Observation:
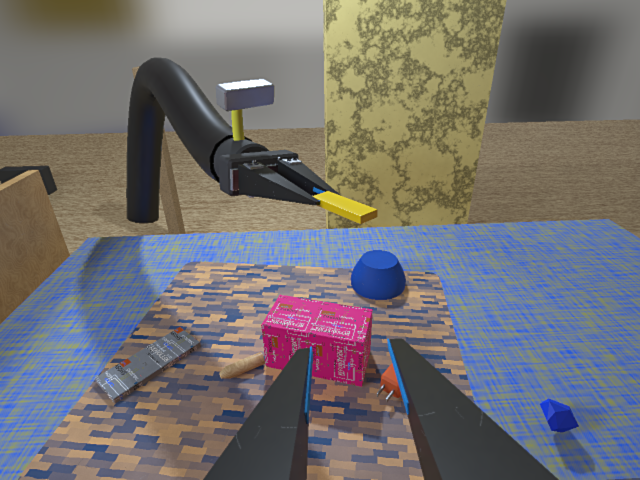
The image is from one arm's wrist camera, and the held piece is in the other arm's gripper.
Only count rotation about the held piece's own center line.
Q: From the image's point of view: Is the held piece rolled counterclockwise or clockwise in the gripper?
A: Counterclockwise
